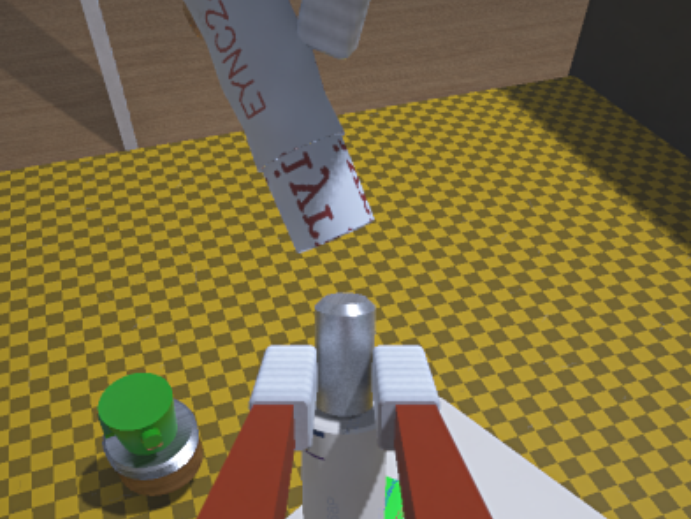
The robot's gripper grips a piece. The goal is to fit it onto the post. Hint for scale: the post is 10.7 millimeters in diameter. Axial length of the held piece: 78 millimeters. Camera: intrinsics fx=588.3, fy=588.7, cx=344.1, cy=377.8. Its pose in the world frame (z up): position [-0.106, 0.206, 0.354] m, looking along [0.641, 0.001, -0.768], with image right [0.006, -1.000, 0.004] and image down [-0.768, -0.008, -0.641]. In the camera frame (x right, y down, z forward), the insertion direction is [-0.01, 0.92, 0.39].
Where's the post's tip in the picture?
(345, 298)
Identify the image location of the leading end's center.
(335, 237)
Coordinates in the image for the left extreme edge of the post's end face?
(322, 298)
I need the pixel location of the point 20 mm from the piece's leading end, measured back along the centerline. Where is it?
(289, 124)
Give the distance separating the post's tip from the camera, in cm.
10.4 cm
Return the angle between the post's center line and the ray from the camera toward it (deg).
74.7
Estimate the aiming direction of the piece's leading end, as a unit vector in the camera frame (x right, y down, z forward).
[0.39, 0.89, 0.25]
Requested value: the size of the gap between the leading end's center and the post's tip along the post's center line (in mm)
9.6
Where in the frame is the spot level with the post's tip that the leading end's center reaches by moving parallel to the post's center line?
(335, 290)
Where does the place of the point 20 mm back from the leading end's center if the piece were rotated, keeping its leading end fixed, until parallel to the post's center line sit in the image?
(336, 112)
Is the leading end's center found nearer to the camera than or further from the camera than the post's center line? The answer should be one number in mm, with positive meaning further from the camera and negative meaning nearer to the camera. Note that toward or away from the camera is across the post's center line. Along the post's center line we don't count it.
5.3
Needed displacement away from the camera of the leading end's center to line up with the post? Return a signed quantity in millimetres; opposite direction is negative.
-5.3
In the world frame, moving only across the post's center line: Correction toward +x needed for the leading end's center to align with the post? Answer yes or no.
no
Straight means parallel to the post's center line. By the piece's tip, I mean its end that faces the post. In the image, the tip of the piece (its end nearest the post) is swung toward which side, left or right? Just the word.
right
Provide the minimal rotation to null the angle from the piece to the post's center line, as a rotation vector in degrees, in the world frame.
[21, -7, -11]
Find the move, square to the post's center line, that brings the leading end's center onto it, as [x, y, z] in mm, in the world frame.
[-4.7, -1.7, 2.4]
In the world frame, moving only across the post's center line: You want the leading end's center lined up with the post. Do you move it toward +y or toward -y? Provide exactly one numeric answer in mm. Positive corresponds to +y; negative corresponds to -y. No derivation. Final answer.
-1.7
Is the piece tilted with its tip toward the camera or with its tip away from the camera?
It's tilted 7.4° with its tip toward the camera.
